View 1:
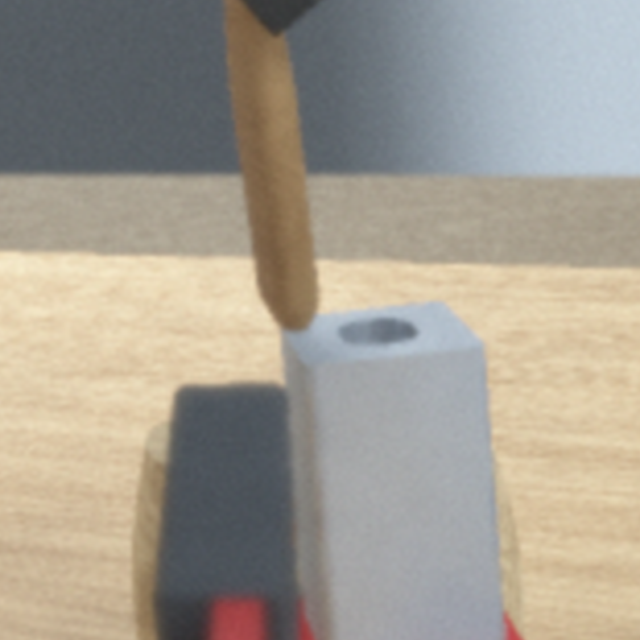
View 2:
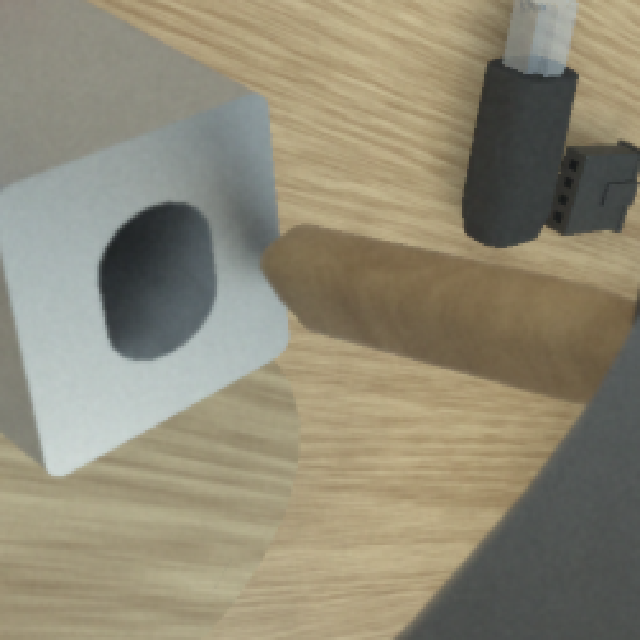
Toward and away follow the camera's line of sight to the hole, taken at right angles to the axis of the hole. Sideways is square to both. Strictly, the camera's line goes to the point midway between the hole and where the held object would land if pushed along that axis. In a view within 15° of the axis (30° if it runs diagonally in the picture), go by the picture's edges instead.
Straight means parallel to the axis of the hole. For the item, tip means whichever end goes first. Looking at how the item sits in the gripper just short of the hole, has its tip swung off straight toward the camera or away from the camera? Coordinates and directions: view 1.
Its tip has swung 15° away from the camera.

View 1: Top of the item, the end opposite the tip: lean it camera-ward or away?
Away

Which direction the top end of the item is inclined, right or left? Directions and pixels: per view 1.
It is inclined to the left.

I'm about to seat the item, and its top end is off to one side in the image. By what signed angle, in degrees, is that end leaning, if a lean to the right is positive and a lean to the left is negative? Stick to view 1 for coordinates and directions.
-2°

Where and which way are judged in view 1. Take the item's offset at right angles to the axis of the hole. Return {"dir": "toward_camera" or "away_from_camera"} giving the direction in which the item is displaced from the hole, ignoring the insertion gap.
{"dir": "away_from_camera"}

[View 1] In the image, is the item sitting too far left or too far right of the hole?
Left

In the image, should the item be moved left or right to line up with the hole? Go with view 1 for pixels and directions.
Right

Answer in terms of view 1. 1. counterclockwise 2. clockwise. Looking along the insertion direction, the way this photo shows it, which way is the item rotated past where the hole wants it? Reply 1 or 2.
1
